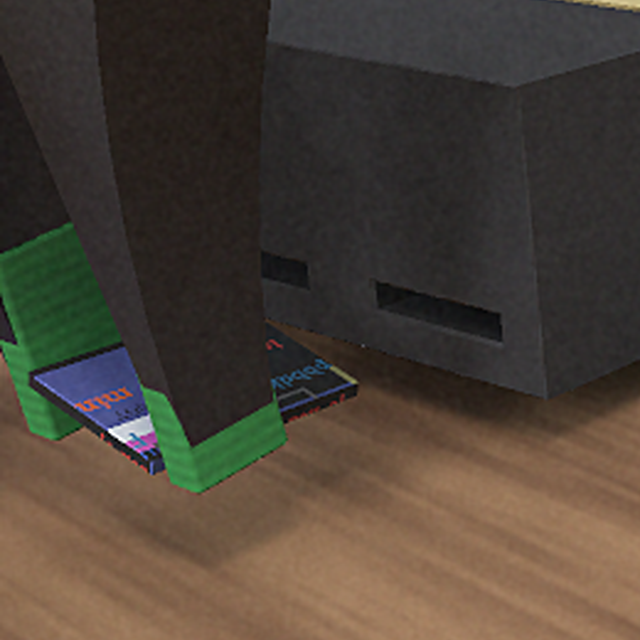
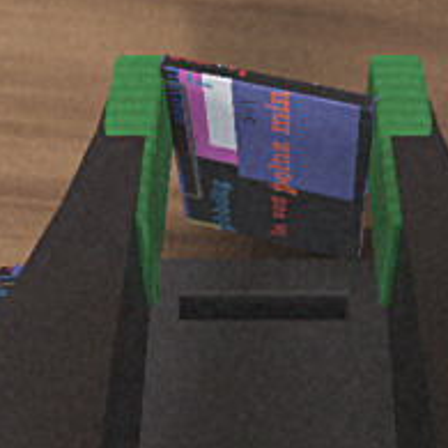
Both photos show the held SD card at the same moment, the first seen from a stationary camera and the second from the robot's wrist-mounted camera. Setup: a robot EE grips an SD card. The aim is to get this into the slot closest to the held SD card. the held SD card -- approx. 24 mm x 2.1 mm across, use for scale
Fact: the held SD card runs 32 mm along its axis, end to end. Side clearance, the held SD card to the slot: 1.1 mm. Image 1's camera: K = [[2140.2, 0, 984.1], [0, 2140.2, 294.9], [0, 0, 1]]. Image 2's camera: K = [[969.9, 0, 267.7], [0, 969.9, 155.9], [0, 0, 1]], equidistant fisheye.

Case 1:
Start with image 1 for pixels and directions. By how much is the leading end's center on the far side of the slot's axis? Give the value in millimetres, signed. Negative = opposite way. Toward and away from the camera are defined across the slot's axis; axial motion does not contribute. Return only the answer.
+0.5
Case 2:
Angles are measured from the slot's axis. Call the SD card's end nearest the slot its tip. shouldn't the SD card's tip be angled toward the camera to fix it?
yes
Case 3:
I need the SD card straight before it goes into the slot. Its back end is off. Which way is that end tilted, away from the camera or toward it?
Toward the camera.
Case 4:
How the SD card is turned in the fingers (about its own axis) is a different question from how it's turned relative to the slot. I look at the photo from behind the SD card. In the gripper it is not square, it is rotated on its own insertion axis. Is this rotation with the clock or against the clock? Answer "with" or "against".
with
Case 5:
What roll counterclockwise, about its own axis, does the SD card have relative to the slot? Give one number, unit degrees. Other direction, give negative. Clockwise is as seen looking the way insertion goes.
-16
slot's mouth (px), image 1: [434, 312]
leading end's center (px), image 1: [297, 348]
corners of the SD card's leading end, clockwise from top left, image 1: [239, 302], [359, 381], [358, 395], [237, 316]
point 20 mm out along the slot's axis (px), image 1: [320, 355]
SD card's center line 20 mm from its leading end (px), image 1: [171, 393]
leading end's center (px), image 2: [273, 235]
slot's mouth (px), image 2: [263, 305]
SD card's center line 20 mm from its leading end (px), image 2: [268, 146]
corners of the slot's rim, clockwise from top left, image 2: [180, 293], [347, 293], [348, 317], [179, 317]
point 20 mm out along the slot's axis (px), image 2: [263, 235]
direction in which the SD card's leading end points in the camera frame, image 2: [0.03, 0.59, 0.81]
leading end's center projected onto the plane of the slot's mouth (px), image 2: [272, 314]
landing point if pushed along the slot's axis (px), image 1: [427, 300]
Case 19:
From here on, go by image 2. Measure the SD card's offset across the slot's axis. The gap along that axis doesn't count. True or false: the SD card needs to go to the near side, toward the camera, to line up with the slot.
False
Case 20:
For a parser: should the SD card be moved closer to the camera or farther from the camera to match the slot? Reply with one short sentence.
It should be moved farther from the camera.
